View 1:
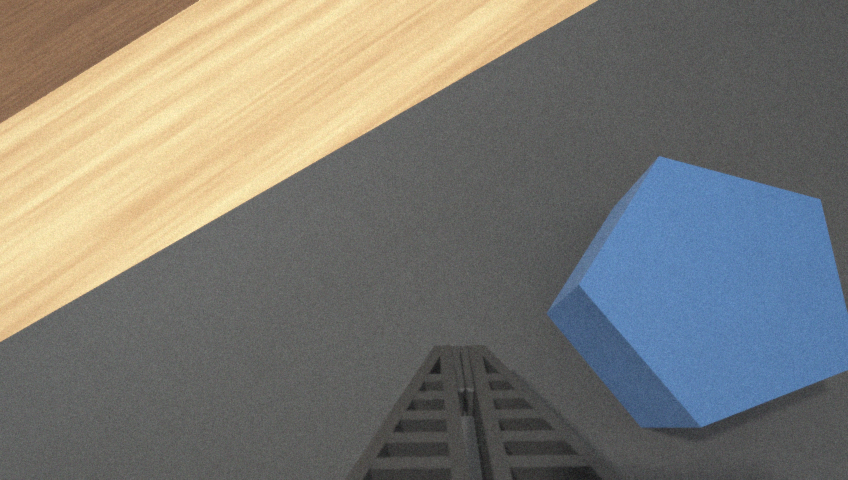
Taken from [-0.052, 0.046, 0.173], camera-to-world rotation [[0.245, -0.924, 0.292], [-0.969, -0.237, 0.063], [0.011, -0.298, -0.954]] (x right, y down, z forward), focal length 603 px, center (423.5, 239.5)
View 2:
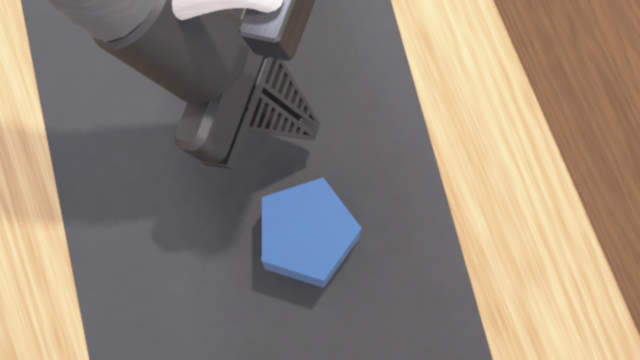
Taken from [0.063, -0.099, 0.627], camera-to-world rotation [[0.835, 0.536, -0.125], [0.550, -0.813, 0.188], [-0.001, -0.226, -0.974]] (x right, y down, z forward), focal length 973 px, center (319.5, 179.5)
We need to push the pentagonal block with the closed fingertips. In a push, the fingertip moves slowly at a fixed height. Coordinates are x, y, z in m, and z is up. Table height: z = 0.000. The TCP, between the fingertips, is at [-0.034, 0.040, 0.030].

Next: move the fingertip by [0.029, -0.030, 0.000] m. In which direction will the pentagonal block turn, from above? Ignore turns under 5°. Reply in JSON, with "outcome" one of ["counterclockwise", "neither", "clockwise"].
{"outcome": "clockwise"}
